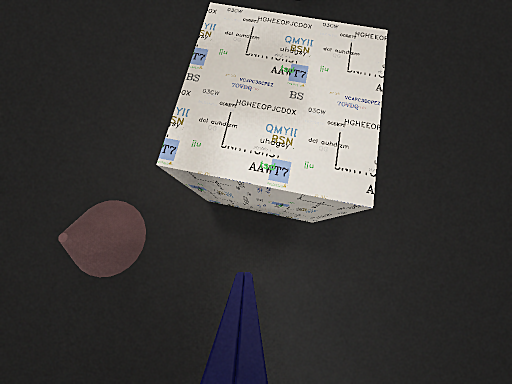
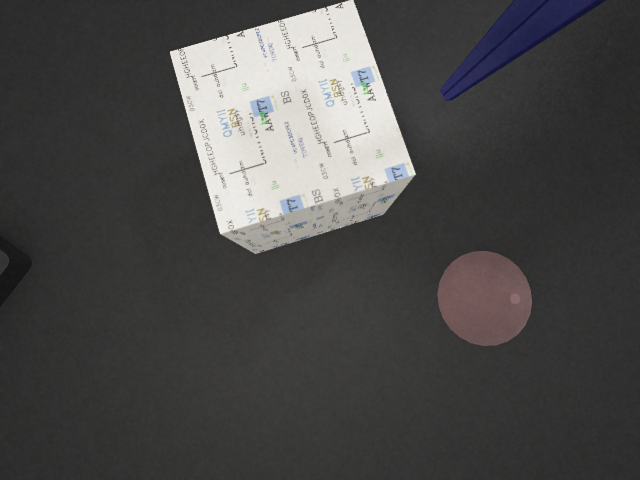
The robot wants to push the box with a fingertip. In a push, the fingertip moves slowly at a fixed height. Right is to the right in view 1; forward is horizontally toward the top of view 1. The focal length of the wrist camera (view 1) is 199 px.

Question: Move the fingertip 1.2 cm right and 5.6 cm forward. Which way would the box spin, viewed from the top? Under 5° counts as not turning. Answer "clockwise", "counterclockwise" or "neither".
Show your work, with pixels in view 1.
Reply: The push goes from [244, 275] to [264, 176].
In view 1, it goes mostly up.
The center of mass is at [273, 138]. Projected to the push's height, it's at [274, 129].
The push's line passes through the center of mass.
Pushing up, through the center of mass, slides it with almost no turn.
Answer: neither
